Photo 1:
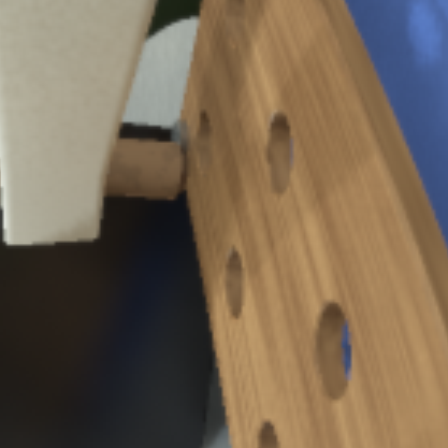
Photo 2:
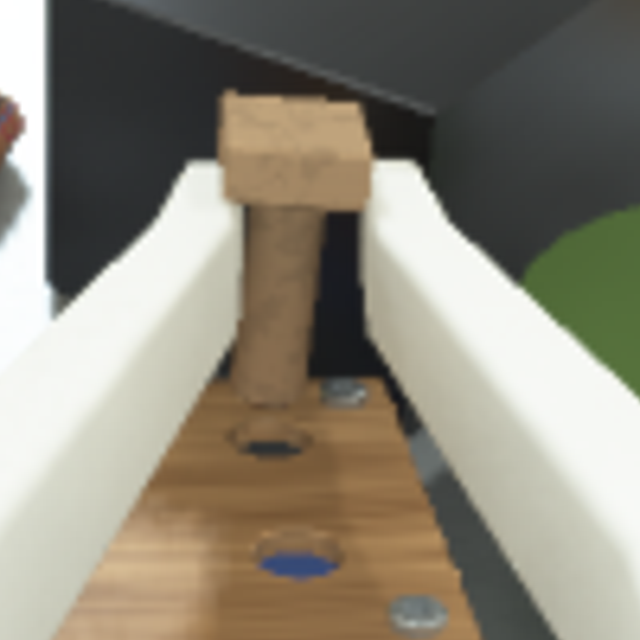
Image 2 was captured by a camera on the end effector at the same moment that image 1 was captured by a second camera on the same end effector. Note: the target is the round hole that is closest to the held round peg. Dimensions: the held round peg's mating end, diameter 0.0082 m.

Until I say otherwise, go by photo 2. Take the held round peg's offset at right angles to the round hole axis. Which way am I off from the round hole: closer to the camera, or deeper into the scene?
Deeper into the scene.
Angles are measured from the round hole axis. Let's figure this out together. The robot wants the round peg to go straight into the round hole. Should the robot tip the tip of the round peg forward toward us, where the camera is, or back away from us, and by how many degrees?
Forward toward us, 4 degrees.
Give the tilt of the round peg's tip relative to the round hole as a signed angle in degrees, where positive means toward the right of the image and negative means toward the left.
-4°
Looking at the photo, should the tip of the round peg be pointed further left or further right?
It should be pointed further right.
